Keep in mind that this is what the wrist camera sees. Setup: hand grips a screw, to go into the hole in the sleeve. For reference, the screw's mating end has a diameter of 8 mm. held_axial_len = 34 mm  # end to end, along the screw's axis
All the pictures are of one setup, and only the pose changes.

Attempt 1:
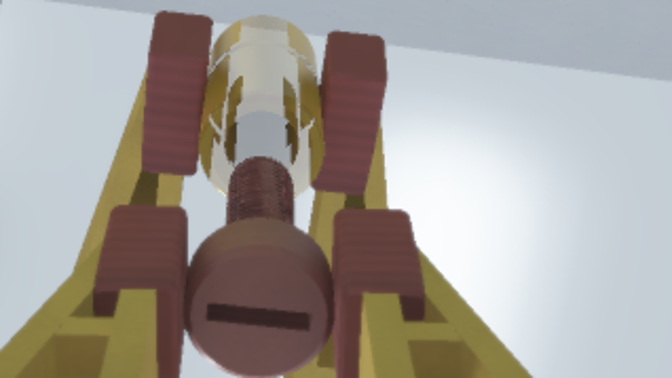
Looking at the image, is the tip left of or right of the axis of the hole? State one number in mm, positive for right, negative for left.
0.0

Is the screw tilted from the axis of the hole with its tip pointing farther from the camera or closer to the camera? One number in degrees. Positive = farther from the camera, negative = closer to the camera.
0

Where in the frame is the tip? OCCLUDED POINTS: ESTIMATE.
[260, 185]

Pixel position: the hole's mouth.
[261, 150]

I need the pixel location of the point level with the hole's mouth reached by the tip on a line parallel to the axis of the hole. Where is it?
[261, 150]

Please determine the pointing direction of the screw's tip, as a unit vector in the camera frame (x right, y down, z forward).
[0.00, -0.40, 0.92]

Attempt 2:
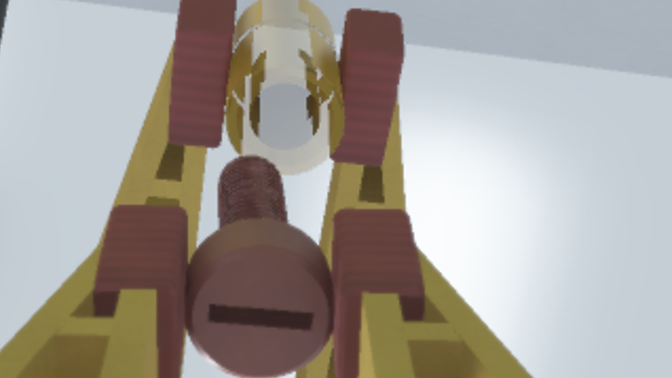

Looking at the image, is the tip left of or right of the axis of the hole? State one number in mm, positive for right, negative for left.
-4.4

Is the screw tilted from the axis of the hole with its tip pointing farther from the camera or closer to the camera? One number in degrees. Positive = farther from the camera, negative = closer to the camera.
0

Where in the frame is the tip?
[250, 184]

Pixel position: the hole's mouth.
[285, 121]

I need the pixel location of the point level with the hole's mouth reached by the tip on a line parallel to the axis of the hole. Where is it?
[252, 122]

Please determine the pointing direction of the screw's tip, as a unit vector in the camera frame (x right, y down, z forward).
[-0.04, -0.40, 0.91]

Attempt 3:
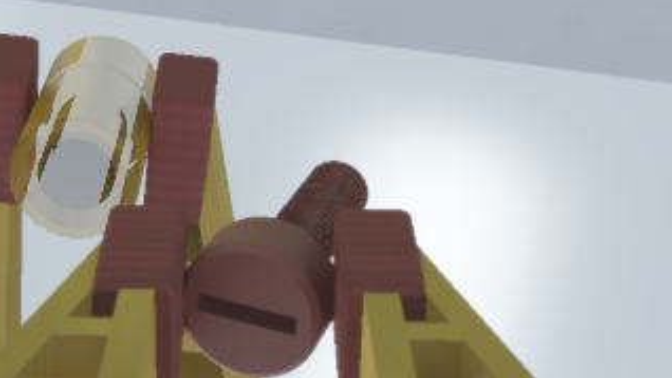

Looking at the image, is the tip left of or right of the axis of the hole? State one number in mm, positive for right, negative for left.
31.7

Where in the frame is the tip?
[338, 190]

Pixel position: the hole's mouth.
[74, 180]

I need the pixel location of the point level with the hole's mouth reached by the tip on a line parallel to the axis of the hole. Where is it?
[337, 179]

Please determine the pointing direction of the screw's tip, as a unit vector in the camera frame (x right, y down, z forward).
[0.31, -0.37, 0.87]

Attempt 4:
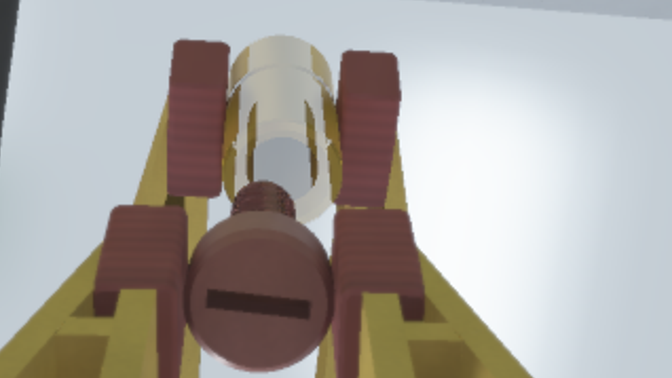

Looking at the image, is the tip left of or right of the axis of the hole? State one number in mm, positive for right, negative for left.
-2.4

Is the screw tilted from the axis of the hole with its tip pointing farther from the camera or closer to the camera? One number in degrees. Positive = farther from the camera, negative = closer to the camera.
10

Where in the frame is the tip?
[263, 211]

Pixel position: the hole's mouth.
[282, 175]

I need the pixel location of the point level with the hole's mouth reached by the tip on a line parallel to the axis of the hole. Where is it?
[263, 156]

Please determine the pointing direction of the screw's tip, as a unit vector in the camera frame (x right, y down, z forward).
[0.01, -0.27, 0.96]

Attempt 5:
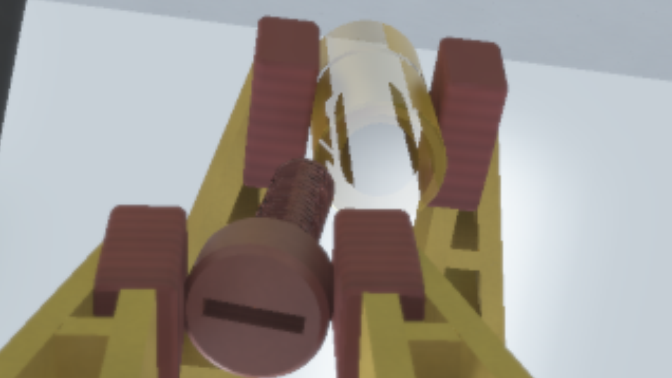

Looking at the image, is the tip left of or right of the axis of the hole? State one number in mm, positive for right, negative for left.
-9.4

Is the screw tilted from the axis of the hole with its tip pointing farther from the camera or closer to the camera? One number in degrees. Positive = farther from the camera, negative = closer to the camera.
1

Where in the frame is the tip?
[303, 187]

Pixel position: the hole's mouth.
[380, 165]

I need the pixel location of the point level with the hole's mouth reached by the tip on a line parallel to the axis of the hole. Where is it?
[303, 184]

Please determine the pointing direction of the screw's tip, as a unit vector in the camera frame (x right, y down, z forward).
[0.17, -0.39, 0.90]

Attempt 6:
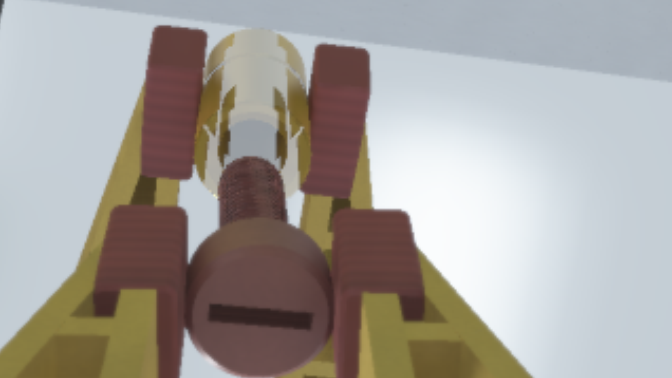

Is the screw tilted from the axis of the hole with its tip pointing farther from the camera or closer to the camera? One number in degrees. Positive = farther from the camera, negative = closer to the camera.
0

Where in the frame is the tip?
[250, 185]

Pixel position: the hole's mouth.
[252, 156]

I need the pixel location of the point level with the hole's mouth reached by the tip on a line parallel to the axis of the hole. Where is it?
[252, 118]

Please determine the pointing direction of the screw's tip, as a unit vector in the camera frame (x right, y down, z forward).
[-0.04, -0.40, 0.92]

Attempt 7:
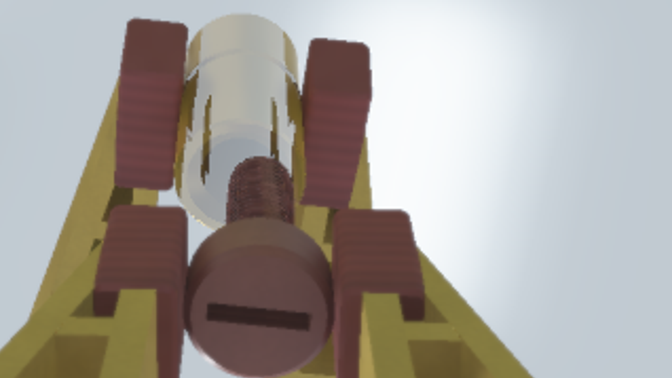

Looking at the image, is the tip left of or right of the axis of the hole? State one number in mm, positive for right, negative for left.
2.5

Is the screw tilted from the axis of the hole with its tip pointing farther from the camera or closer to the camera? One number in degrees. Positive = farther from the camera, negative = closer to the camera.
6

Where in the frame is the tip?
[260, 185]

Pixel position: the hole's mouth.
[239, 179]

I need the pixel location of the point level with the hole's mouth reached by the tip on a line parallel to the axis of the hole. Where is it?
[260, 179]

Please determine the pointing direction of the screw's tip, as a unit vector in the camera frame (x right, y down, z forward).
[0.00, -0.40, 0.92]

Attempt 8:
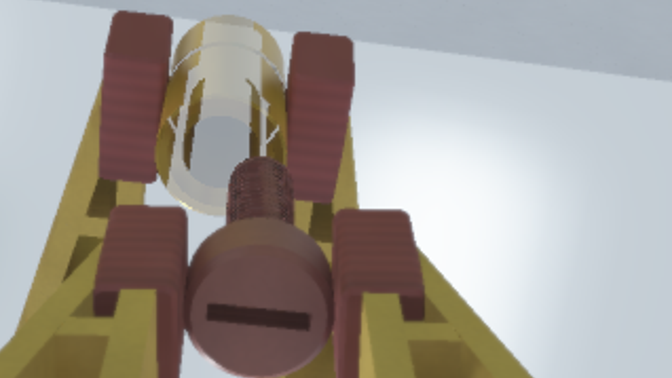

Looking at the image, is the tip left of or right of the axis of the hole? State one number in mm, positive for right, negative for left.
5.0

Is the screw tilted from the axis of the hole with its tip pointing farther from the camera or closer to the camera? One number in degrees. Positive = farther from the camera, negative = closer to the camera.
0

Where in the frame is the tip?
[260, 185]

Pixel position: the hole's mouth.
[220, 157]

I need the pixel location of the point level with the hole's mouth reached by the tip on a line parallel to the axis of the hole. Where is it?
[261, 177]

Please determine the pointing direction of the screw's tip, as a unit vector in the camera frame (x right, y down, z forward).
[0.00, -0.40, 0.92]
